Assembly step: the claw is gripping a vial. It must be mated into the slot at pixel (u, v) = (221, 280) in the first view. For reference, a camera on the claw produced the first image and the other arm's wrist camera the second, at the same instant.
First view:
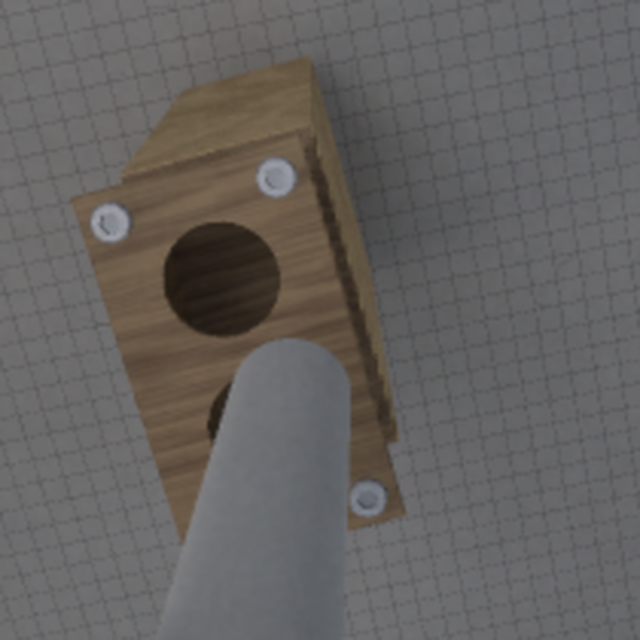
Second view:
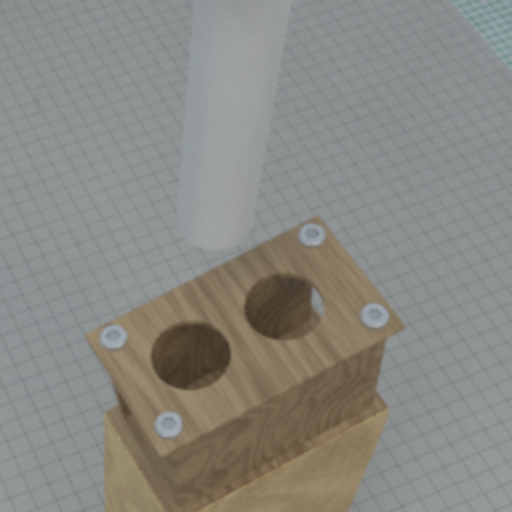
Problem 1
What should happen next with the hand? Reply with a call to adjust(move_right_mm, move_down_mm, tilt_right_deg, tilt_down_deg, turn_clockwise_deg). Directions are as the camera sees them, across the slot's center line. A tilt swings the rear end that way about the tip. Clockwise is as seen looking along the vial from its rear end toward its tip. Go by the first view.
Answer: adjust(-13.1, -10.5, 1, -7, 0)
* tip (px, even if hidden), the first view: (291, 392)
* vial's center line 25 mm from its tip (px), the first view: (279, 470)
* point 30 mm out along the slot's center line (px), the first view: (197, 316)
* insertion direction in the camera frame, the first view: [-0.01, -0.19, 0.98]
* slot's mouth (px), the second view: (190, 354)
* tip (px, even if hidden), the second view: (214, 222)
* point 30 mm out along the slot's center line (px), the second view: (183, 285)
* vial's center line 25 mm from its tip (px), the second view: (223, 145)
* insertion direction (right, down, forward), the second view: [0.10, 0.44, 0.89]
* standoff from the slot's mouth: 32 mm
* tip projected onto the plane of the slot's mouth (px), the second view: (218, 300)
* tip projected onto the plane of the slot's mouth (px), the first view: (301, 342)
